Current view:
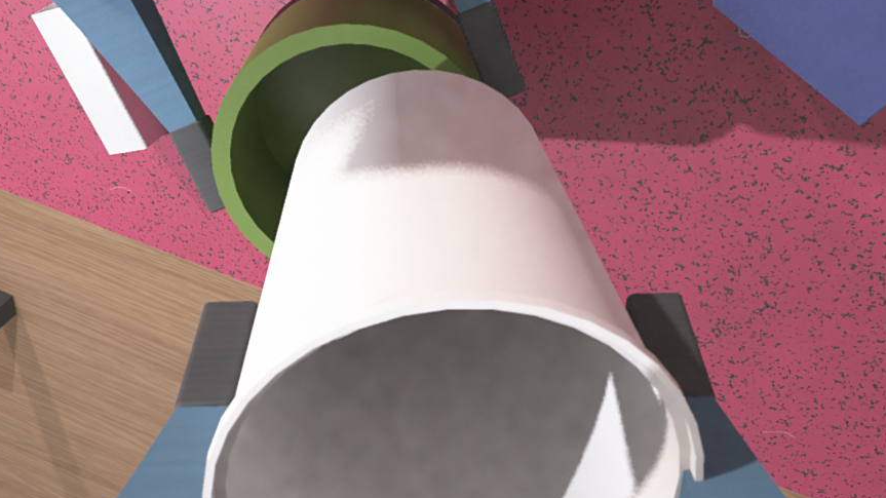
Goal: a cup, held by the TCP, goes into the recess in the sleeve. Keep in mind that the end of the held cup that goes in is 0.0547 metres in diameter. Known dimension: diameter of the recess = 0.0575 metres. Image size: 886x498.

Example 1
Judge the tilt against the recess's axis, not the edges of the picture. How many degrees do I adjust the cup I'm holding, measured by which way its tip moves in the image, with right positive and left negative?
4°

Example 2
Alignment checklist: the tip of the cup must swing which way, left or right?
right

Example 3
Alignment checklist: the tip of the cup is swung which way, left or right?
left

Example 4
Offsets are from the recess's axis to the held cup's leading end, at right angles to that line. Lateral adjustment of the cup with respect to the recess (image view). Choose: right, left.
Left

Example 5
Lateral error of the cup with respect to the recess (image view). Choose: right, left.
Right

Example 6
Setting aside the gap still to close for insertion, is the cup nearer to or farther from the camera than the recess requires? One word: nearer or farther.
nearer

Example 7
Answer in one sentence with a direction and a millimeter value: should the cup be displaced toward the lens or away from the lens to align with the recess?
It should be displaced 2.1 mm away from the lens.
